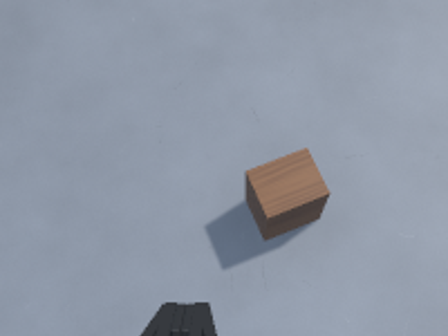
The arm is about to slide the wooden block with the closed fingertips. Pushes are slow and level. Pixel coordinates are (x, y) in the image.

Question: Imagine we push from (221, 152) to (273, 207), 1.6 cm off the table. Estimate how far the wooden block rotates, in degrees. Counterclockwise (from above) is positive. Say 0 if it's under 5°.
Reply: 68
